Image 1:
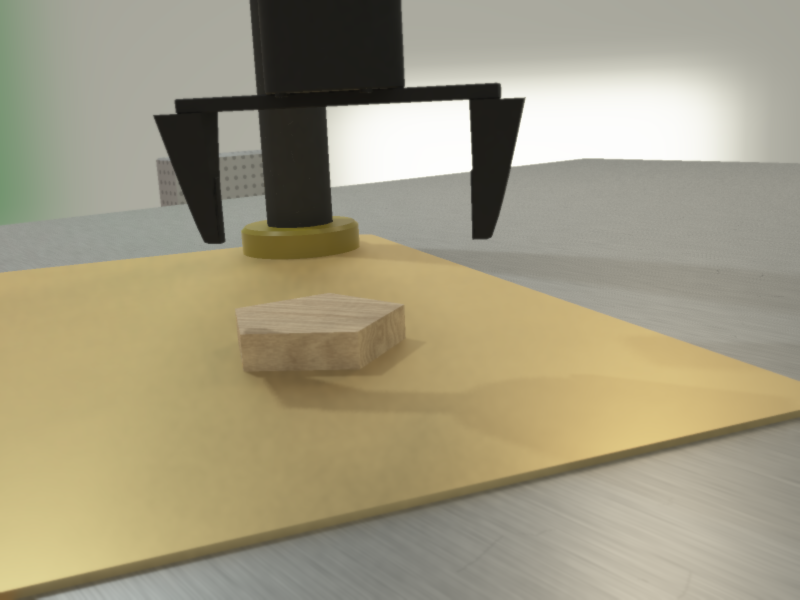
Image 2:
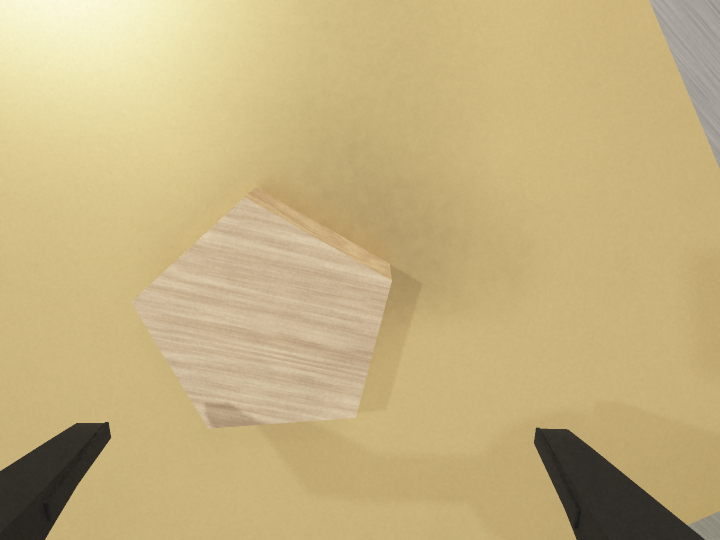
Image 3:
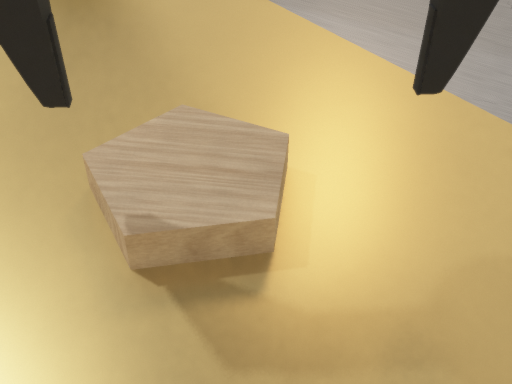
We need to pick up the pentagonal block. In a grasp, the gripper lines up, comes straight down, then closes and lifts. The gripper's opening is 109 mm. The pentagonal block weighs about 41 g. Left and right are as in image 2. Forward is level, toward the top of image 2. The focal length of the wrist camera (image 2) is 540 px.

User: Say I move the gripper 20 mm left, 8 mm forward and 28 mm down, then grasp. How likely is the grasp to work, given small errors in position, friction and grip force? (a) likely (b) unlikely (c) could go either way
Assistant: b

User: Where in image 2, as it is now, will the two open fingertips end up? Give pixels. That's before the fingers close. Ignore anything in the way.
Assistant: (82, 348) and (444, 353)

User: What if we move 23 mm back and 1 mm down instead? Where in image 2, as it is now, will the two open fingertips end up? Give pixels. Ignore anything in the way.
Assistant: (124, 498) and (524, 503)

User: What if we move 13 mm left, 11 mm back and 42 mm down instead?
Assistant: (134, 380) and (456, 384)

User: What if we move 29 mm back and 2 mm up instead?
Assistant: (124, 524) and (524, 530)

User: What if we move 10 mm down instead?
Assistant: (126, 407) and (523, 412)
